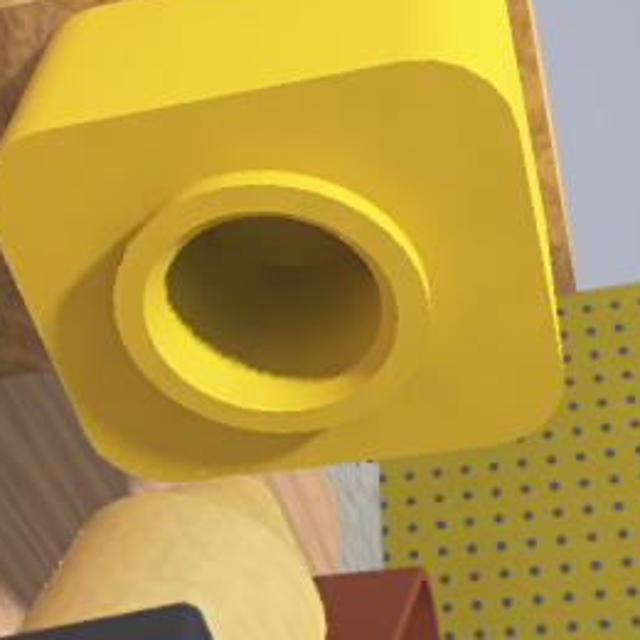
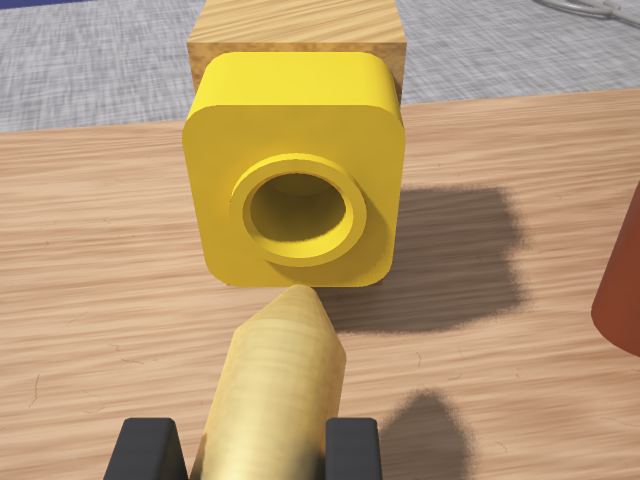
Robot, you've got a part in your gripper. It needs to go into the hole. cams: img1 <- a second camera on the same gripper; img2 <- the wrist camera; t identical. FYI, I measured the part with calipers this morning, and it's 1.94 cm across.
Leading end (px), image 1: x=244, y=502
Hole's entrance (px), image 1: x=269, y=317
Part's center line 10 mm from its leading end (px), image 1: x=202, y=587
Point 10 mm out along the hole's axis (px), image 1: x=258, y=390
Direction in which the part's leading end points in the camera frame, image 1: [0.31, -0.47, 0.83]
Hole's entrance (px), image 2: x=297, y=217
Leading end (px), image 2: x=302, y=293
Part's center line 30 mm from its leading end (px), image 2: x=263, y=461
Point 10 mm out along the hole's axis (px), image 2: x=296, y=249
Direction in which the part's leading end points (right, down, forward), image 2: [0.17, -0.76, 0.62]
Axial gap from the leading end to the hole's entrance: 21.3 mm
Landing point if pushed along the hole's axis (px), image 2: x=305, y=219
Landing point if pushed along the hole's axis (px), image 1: x=269, y=330

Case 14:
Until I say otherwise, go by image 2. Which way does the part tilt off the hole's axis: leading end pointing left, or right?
Right

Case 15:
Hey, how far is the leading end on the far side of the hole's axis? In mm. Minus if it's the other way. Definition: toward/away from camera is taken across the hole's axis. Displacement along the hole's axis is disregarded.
+0.3

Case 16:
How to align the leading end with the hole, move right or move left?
Left

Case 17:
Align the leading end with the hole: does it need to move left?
Yes

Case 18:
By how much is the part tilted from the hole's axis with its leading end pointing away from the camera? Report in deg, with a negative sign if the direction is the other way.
-10.0

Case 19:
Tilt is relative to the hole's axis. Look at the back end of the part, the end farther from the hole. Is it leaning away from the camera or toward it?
Away

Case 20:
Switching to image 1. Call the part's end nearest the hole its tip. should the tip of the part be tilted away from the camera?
no

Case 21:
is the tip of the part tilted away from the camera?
yes
